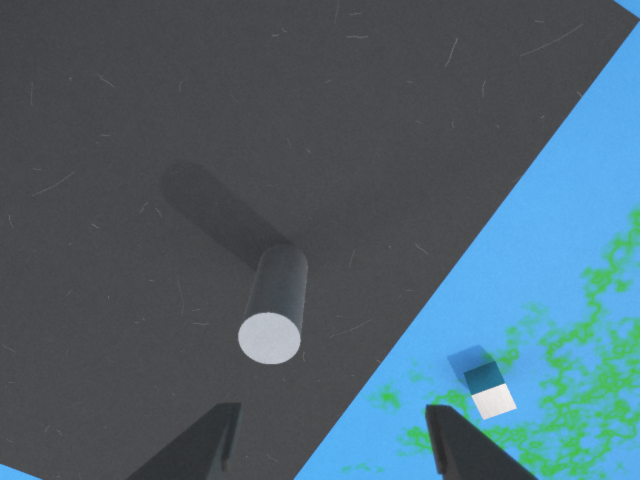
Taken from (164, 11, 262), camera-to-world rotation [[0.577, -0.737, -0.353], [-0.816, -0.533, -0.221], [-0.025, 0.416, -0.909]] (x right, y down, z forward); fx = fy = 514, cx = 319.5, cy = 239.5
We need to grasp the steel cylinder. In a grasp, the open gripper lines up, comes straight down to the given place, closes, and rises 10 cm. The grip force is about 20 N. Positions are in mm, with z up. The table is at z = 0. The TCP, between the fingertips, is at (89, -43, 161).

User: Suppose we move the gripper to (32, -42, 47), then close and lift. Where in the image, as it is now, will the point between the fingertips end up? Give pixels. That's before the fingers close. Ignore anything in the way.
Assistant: (264, 312)

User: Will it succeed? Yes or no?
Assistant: Yes

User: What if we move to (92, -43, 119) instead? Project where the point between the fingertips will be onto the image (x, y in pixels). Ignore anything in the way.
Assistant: (339, 309)

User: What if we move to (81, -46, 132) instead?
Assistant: (326, 360)
